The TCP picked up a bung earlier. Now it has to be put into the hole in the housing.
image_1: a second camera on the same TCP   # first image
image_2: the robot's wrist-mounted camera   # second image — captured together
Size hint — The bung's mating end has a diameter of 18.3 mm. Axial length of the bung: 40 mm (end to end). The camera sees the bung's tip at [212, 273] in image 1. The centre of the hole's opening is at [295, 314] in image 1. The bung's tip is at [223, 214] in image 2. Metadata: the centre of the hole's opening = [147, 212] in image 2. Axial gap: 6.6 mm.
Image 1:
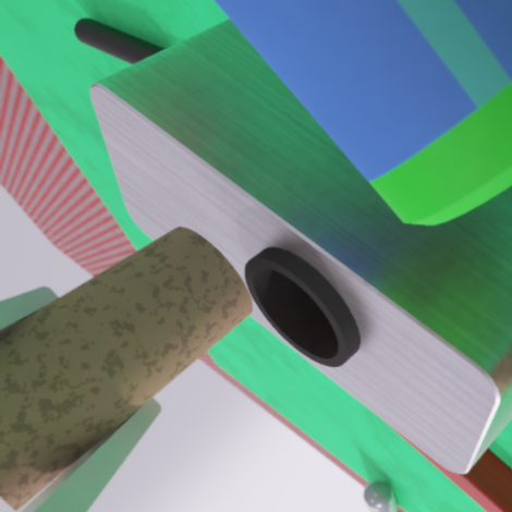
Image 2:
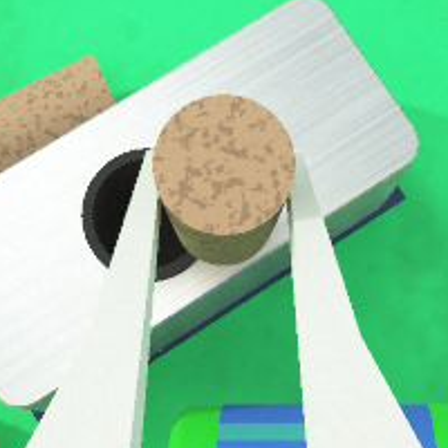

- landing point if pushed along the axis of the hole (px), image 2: [223, 221]
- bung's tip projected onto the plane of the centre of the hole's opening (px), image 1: [245, 249]
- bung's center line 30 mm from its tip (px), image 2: [223, 178]

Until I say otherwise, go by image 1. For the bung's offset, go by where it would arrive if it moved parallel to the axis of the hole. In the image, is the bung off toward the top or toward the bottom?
Top

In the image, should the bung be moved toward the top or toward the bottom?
Bottom
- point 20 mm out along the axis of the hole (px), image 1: [198, 394]
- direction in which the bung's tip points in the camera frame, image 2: [0.00, 0.31, 0.95]
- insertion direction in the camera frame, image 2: [0.00, 0.31, 0.95]

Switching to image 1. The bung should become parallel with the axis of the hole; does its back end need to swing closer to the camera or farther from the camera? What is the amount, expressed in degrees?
0.0°
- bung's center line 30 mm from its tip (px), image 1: [30, 403]
